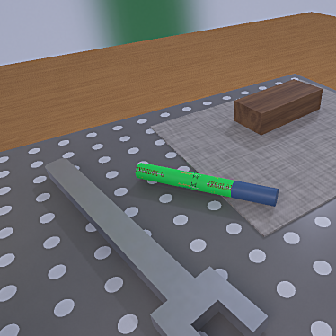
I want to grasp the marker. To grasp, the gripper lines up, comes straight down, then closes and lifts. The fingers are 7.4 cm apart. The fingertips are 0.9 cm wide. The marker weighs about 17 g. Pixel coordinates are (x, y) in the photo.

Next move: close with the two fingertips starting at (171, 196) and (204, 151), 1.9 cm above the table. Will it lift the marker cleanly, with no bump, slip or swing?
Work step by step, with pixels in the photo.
Way in: clear.
Between the pads: nothing. They close 0.3 cm short of it.
Answer: No.
